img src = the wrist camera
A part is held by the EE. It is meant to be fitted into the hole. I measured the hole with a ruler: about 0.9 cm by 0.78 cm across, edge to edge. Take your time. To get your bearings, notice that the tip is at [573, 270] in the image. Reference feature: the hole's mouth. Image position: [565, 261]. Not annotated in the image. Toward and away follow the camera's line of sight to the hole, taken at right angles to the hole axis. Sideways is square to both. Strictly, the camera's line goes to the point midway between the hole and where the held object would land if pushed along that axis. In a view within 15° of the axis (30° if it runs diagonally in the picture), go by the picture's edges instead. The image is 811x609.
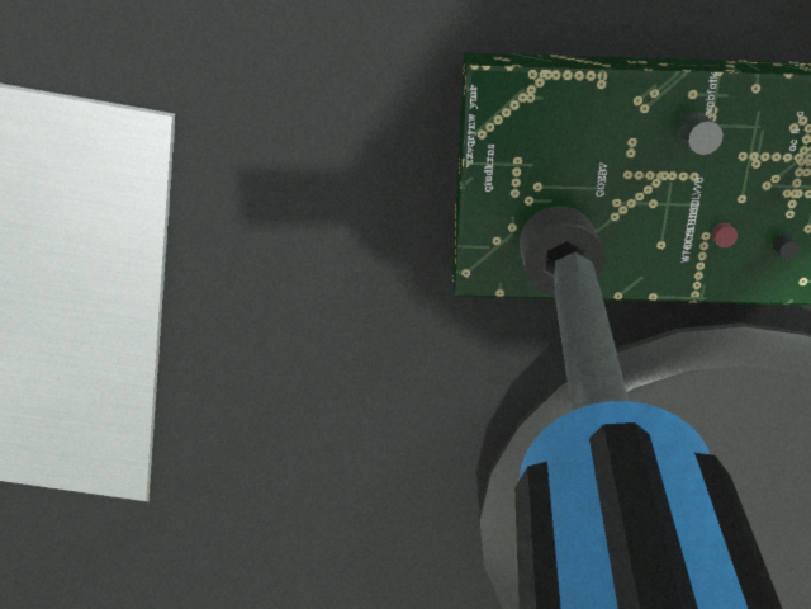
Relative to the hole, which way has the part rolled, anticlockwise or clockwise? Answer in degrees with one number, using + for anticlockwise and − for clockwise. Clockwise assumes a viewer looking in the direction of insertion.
2
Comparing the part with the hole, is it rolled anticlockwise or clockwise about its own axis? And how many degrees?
2° anticlockwise
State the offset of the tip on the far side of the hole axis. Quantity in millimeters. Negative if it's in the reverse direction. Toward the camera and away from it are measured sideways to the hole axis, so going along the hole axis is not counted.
-1.6
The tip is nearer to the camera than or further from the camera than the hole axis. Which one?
nearer
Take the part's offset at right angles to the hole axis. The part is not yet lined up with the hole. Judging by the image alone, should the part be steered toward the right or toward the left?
Toward the left
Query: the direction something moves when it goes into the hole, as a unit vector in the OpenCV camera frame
[0.00, -0.43, 0.90]
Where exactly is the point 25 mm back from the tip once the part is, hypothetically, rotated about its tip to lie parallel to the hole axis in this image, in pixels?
[596, 327]
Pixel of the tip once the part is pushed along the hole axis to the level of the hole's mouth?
[566, 253]
